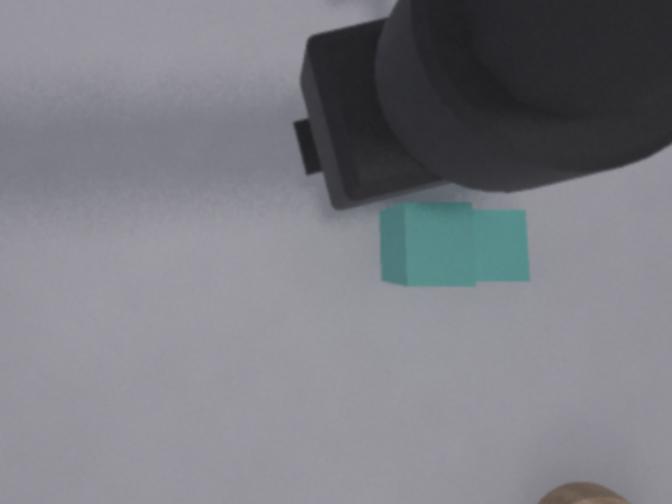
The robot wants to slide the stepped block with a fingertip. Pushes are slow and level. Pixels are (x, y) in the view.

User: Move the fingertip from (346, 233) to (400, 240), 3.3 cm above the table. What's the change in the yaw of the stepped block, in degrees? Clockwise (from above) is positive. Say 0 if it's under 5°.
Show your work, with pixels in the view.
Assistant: In the view, it goes mostly right.
The center of mass is at (436, 245).
The push's line passes through the center of mass.
Pushing right, through the center of mass, slides it with almost no turn.
Answer: 0
